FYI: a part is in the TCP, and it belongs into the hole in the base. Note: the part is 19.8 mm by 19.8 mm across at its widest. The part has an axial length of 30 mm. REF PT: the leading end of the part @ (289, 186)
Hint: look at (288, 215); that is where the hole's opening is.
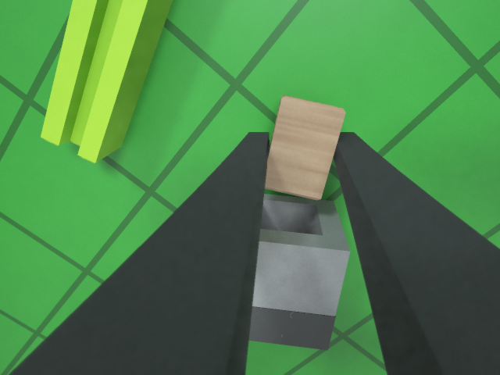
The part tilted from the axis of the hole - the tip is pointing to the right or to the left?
left
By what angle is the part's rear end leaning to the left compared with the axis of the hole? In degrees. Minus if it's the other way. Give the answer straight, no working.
-6
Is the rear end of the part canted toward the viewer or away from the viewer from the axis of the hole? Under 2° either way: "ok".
away
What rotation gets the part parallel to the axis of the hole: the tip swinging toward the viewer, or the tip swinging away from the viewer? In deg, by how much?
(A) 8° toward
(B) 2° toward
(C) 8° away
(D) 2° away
C
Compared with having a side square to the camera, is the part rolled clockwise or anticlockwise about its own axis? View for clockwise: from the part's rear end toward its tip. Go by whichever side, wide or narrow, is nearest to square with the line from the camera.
anticlockwise
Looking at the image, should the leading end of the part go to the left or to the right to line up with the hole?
right
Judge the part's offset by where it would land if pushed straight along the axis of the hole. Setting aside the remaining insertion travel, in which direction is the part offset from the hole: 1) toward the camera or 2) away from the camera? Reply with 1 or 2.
2
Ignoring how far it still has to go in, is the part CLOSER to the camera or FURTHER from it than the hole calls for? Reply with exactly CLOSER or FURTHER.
FURTHER
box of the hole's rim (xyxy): [256, 199, 322, 235]
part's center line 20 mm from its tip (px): (303, 131)
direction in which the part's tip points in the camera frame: [-0.20, 0.94, 0.28]
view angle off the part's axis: 74°
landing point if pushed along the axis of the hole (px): (286, 213)
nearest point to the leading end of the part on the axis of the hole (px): (292, 188)
